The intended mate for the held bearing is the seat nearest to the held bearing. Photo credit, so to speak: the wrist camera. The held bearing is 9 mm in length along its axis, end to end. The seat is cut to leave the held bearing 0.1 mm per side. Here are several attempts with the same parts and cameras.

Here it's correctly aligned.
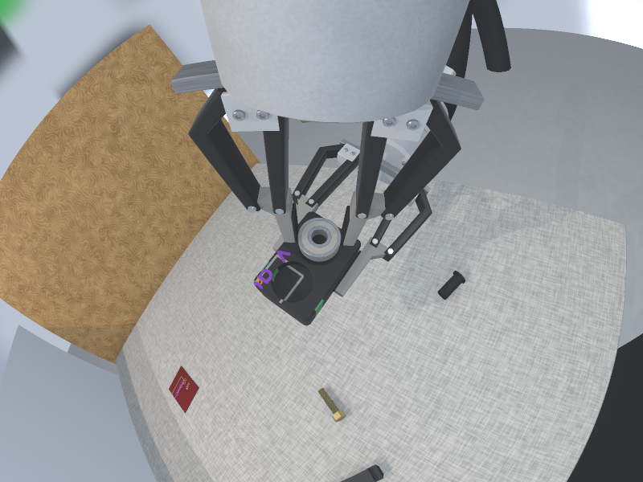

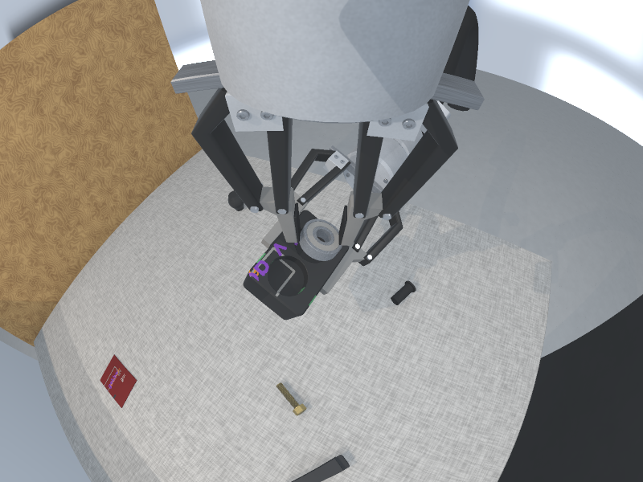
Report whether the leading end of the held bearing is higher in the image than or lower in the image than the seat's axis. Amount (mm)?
5.9 mm lower
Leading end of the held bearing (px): (318, 243)
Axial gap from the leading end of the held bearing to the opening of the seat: 17.1 mm

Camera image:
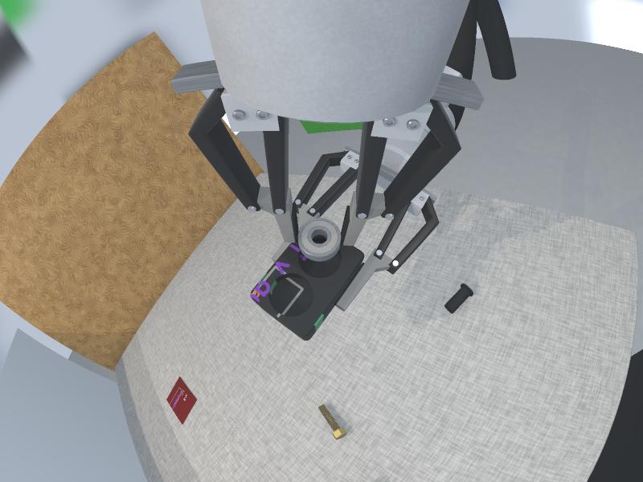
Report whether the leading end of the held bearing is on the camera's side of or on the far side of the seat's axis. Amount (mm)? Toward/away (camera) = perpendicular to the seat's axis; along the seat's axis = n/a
11.2 mm to the far side
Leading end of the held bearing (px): (319, 242)
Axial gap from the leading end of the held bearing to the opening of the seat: 1.4 mm
